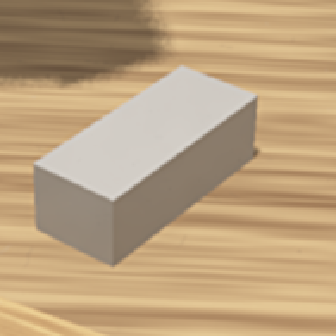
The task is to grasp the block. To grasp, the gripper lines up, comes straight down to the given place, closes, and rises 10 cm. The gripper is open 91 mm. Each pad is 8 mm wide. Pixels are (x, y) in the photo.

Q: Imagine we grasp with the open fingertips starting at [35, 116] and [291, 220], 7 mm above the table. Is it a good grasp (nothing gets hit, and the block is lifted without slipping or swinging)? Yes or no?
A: Yes
